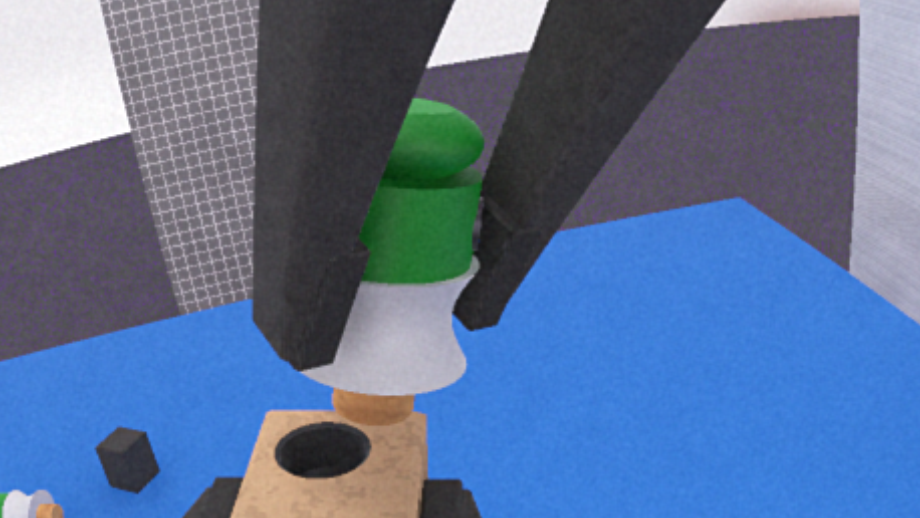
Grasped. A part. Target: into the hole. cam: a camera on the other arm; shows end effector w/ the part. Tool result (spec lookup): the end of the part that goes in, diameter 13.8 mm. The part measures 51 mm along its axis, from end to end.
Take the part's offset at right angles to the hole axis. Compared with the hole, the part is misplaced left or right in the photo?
Right

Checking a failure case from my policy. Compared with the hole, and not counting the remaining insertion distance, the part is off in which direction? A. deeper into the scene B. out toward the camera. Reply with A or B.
B

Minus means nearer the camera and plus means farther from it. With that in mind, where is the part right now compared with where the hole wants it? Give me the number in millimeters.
-3 mm

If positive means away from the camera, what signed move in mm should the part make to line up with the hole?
+3 mm

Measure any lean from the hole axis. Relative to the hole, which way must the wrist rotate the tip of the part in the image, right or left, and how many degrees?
Right, 8 degrees

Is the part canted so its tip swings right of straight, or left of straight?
Left

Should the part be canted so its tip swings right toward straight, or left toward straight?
Right

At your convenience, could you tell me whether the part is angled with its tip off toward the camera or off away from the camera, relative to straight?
Toward
